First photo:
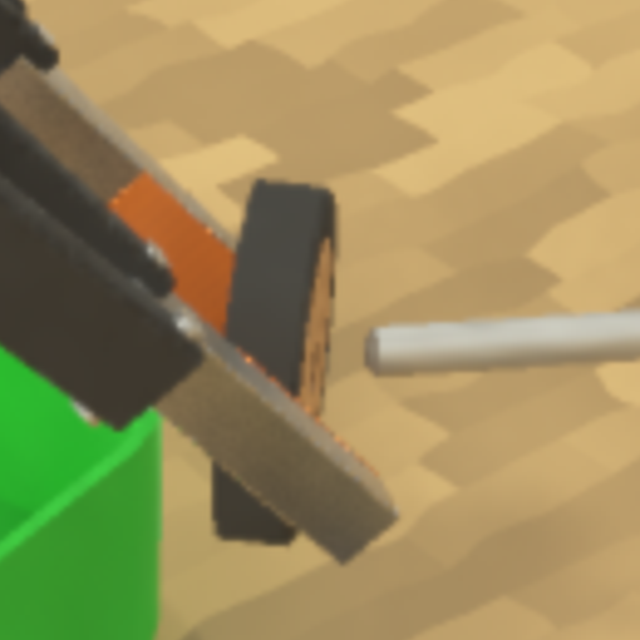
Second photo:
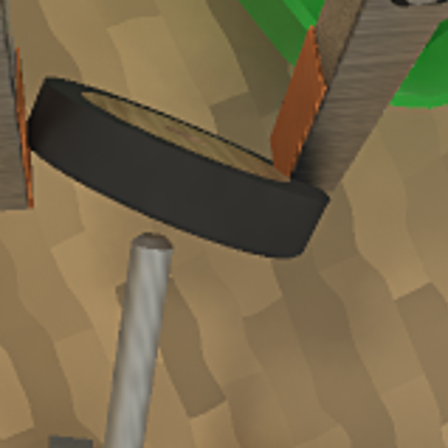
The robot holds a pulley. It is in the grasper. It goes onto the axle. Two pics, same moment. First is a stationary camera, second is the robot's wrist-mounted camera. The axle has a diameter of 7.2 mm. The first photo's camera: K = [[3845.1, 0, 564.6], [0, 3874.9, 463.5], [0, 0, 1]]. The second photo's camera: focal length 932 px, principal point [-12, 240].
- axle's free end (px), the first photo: [365, 353]
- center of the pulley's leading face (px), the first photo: [313, 367]
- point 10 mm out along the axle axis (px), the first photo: [295, 357]
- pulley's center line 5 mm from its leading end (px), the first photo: [278, 363]
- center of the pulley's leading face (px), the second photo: [158, 192]
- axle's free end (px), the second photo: [153, 236]
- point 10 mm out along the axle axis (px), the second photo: [161, 179]
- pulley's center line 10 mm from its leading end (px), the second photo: [183, 138]
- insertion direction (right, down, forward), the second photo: [-0.09, 0.96, 0.26]
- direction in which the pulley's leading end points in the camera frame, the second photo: [-0.36, 0.89, 0.27]
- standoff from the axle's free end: 7.3 mm
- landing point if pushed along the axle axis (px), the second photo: [152, 233]
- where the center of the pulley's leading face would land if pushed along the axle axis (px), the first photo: [365, 364]
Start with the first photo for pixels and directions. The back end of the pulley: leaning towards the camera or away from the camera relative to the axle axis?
away
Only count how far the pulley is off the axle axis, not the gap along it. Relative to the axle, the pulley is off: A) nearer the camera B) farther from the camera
B
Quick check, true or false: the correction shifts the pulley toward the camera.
True
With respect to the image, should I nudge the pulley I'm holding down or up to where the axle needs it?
up
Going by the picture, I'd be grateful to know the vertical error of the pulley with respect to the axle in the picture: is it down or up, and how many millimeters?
Down, 1.5 mm
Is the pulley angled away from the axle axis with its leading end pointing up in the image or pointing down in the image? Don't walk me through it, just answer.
down
